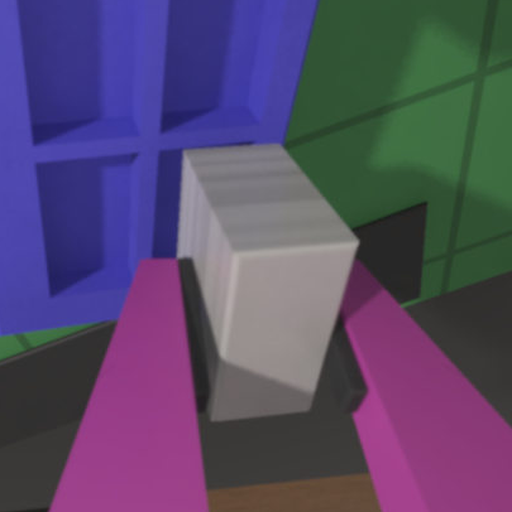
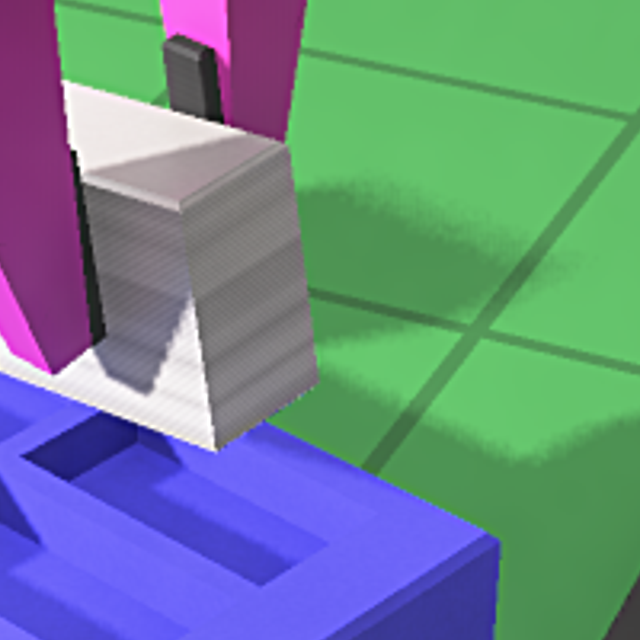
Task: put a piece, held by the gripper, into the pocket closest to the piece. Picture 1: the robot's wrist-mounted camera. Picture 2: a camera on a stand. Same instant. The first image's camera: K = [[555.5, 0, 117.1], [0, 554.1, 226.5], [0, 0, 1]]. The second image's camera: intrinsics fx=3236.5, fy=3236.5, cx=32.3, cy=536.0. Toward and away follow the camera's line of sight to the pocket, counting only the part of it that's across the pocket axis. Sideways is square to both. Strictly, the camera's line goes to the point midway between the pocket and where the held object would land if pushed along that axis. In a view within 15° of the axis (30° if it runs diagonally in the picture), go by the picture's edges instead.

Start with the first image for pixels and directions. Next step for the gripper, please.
Swing the piece's back end 8° away from the viewer, pivoting on its leading end. Move the piece 3 mm to the left and 5 mm away from the viewer. Then push it straight in.
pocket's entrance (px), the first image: [198, 219]
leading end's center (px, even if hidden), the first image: [221, 226]
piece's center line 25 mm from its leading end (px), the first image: [272, 333]
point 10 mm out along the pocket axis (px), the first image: [215, 256]
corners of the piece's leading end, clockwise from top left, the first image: [186, 151], [273, 145], [249, 289], [177, 295]
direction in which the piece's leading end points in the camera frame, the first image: [-0.12, -0.56, 0.82]
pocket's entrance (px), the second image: [196, 484]
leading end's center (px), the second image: [155, 382]
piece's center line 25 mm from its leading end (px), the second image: [119, 157]
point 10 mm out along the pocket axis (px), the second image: [196, 400]
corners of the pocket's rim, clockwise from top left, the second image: [18, 456], [137, 390], [378, 513], [260, 587]
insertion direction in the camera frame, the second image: [0.02, 0.82, 0.57]
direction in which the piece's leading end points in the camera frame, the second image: [0.16, 0.83, 0.53]
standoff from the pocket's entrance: 9 mm
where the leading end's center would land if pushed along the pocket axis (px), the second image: [155, 459]
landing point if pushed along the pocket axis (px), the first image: [204, 193]
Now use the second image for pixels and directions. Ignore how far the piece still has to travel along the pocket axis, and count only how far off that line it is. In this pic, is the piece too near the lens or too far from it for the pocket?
Too far
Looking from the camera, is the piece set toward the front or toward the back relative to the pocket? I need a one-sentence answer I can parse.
It is set toward the back.
